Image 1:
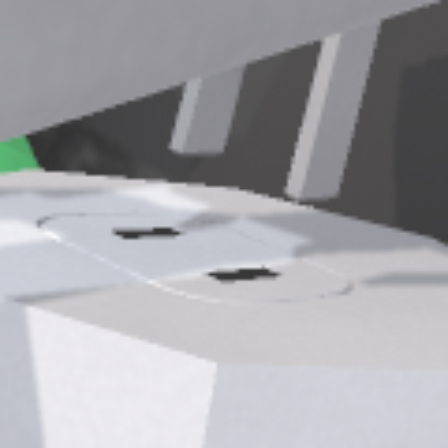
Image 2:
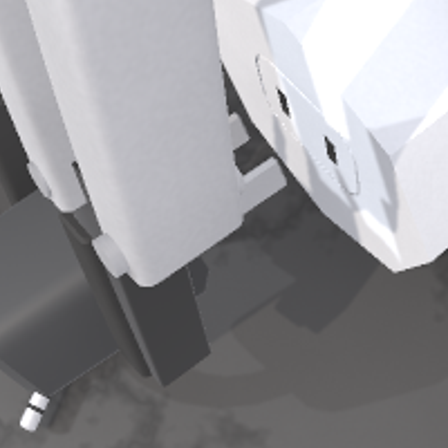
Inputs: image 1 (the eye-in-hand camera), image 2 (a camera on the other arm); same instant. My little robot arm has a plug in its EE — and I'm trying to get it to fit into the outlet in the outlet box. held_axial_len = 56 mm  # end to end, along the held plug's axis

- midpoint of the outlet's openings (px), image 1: (194, 253)
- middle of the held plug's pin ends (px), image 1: (251, 175)
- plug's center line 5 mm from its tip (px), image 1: (265, 119)
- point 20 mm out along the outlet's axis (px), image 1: (236, 26)
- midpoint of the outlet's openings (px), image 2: (306, 126)
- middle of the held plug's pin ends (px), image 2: (261, 147)
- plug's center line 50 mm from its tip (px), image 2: (15, 312)
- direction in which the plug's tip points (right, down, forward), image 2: [0.80, -0.54, 0.27]
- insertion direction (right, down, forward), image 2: [0.76, -0.56, 0.33]
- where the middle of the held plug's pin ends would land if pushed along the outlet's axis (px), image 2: (296, 121)
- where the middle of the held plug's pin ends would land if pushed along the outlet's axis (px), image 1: (235, 262)

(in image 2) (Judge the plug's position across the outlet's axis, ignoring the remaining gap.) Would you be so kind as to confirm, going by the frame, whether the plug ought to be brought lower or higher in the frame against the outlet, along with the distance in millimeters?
Lower, 2 mm

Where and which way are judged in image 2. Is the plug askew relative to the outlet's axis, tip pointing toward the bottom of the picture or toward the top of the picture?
down

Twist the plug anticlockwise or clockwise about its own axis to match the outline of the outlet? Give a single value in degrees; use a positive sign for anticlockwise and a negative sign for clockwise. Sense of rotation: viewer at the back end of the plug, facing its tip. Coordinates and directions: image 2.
-10.6

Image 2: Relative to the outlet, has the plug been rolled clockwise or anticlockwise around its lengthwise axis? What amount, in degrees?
anticlockwise, 10.6 degrees

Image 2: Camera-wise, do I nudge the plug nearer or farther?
nearer

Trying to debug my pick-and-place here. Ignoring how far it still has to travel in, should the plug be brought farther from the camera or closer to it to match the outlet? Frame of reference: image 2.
Closer

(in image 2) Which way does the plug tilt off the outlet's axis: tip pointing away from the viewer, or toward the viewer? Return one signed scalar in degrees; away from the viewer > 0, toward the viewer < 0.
-3.6

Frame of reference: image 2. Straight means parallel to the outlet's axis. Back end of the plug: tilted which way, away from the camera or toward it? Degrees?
Away from the camera, 3.6°
